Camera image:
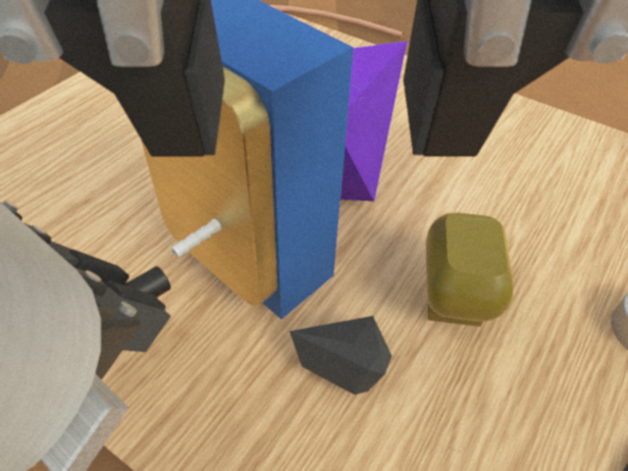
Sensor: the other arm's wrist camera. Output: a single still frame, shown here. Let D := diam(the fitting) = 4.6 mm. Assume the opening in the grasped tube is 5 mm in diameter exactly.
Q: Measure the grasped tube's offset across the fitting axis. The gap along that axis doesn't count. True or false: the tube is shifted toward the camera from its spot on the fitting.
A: False
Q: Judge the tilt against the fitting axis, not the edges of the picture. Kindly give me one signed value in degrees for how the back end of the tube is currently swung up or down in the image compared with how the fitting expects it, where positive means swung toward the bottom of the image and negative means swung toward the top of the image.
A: -4.0°
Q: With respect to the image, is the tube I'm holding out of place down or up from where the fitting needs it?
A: down
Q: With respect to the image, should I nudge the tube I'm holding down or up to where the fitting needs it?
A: up
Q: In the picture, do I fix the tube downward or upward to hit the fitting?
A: Fix it upward in the picture.
